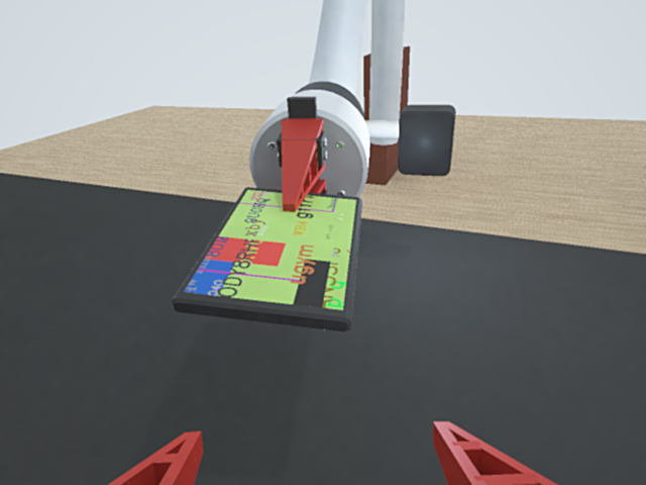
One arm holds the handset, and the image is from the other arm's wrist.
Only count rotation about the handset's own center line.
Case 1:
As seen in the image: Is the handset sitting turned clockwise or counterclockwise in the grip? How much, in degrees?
clockwise, 5 deg

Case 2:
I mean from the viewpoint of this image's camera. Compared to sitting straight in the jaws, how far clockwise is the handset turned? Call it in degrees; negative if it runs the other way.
5

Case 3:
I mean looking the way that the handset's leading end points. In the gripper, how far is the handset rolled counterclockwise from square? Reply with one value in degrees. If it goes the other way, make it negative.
5

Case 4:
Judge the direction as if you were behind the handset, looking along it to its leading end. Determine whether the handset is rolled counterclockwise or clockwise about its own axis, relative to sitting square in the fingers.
counterclockwise
